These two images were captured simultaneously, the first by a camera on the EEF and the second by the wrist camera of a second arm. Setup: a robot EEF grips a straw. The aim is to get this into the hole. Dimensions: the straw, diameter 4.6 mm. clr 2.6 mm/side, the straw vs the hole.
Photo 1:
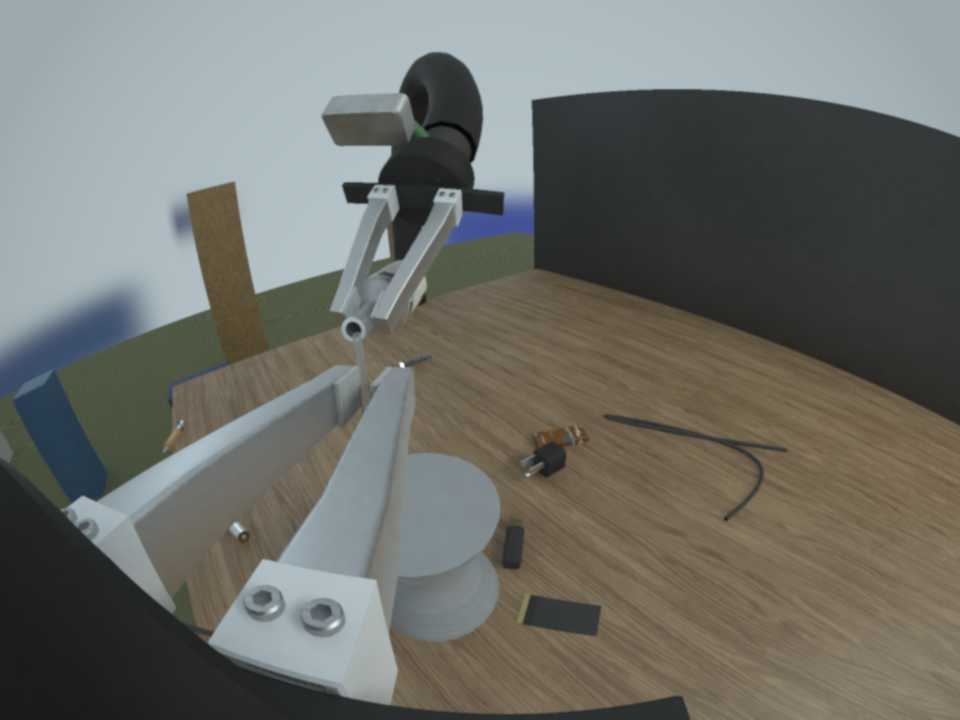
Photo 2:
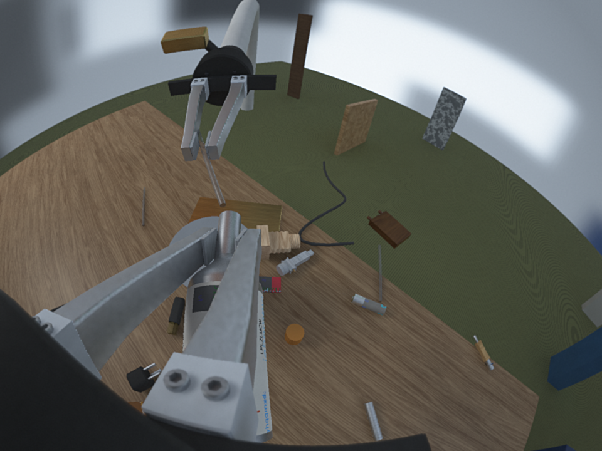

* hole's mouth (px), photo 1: (353, 329)
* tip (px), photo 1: (356, 335)
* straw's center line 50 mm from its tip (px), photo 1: (361, 372)
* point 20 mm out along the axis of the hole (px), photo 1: (341, 341)
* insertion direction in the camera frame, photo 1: [0.03, -0.38, 0.92]
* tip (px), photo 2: (223, 205)
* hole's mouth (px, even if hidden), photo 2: (230, 217)
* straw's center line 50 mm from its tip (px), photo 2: (208, 163)
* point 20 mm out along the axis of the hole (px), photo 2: (232, 195)
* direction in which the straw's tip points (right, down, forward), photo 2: [0.46, 0.74, -0.50]
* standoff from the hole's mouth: 11.0 mm
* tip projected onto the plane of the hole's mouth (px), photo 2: (221, 217)
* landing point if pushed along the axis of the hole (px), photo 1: (363, 329)

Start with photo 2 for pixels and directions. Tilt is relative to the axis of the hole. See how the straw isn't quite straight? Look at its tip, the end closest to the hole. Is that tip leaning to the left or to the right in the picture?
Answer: Right

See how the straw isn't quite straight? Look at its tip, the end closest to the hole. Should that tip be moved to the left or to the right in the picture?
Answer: Left

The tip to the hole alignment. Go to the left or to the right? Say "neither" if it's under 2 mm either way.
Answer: right

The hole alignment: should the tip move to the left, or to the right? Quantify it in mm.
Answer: right, 5.8 mm

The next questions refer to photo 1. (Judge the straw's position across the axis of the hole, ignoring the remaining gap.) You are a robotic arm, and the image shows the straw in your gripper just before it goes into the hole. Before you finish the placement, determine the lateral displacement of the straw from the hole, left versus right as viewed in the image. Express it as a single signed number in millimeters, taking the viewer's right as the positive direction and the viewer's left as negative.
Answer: +5.9 mm

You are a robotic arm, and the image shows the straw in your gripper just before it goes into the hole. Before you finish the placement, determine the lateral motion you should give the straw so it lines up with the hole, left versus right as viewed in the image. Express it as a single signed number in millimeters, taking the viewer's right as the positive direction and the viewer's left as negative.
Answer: -5.9 mm

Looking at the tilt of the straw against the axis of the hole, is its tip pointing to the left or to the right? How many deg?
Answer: left, 21°

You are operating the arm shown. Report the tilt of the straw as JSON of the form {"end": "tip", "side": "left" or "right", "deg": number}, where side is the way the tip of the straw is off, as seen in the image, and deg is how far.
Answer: {"end": "tip", "side": "left", "deg": 21}
